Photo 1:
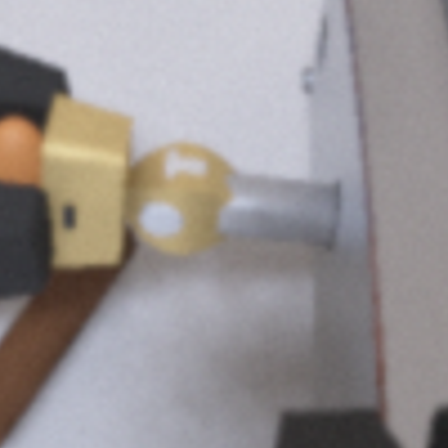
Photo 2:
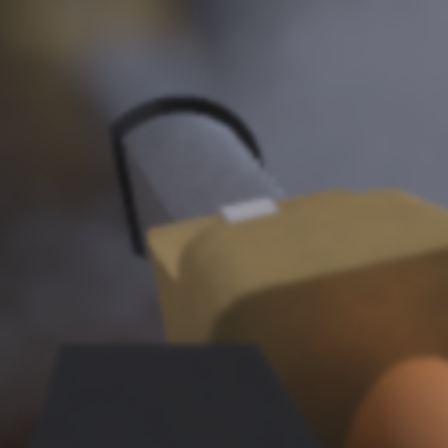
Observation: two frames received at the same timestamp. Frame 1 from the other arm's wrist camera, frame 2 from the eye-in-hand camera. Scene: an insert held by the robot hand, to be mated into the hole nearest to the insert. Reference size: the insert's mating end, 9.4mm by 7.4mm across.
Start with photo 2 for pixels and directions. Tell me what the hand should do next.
It's lined up and straight, so guide it straight in.
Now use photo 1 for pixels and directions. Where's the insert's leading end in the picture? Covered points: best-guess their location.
(331, 215)
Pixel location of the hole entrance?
(333, 214)
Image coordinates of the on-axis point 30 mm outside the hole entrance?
(131, 191)
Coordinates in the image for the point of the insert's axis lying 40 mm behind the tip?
(62, 184)
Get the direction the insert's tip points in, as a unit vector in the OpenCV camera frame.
[0.99, 0.11, -0.11]
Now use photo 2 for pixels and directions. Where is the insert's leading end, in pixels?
(176, 185)
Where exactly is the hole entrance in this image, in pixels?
(175, 179)
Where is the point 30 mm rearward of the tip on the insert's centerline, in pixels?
(329, 419)
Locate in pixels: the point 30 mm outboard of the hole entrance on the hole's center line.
(327, 413)
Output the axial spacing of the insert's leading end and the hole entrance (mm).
0.2 mm
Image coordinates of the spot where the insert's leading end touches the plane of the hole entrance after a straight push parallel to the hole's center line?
(175, 184)
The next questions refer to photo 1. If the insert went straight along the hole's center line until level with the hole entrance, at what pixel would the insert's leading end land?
(332, 215)
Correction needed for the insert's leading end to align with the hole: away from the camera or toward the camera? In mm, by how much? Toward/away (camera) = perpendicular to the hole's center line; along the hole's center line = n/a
toward, 0.2 mm
